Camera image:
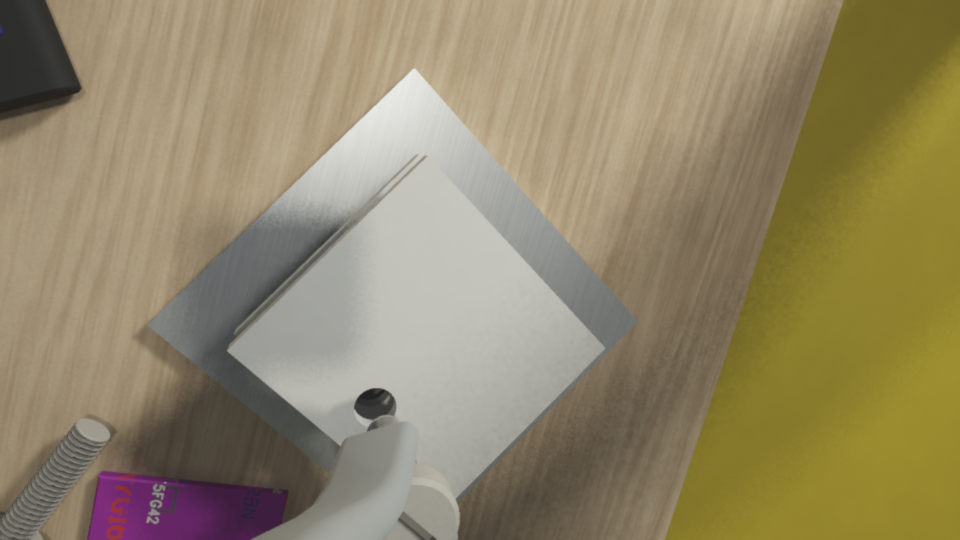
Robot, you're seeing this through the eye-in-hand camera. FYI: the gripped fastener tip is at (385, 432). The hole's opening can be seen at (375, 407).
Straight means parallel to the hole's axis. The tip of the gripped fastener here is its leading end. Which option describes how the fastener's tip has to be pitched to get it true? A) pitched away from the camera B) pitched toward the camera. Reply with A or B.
B
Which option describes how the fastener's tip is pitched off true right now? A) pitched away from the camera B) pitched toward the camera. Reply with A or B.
A
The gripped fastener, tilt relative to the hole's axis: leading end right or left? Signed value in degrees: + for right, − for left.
-0.8
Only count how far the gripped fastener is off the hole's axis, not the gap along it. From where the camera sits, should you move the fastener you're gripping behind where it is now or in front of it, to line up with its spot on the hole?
In front
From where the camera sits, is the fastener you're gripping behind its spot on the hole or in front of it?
Behind
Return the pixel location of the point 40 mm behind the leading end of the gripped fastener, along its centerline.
(407, 512)
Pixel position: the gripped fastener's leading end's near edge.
(381, 415)
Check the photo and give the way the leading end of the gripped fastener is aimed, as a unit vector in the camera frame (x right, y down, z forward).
[-0.25, -0.16, 0.96]
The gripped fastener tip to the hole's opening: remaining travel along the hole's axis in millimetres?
10 mm
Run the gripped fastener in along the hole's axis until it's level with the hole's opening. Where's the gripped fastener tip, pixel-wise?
(381, 416)
